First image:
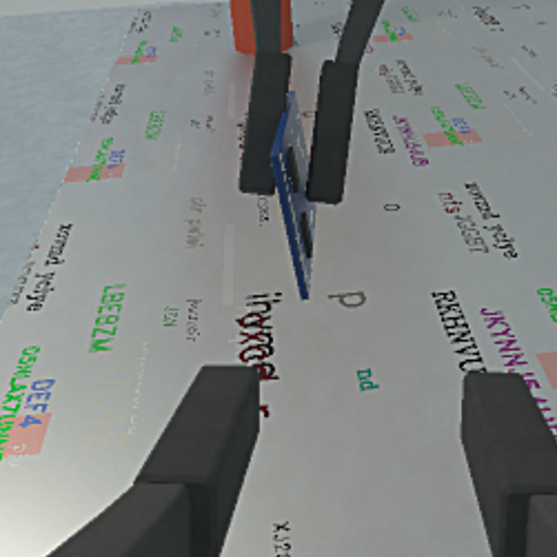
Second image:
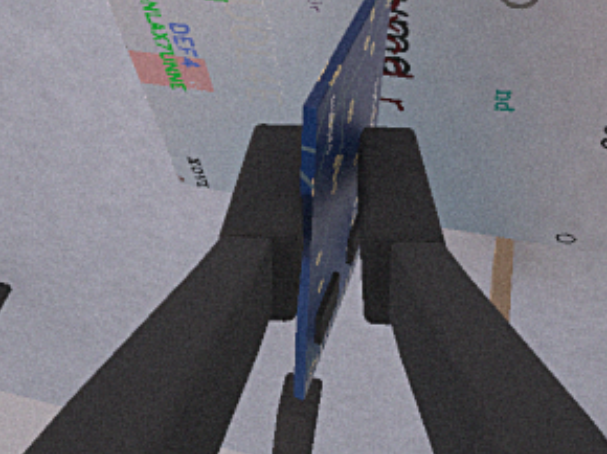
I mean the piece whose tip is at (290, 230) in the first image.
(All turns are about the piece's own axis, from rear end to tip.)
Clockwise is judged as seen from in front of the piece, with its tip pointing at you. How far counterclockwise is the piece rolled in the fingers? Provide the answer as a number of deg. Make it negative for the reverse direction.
+19

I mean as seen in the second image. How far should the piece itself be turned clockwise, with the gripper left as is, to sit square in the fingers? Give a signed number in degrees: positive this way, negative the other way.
-19
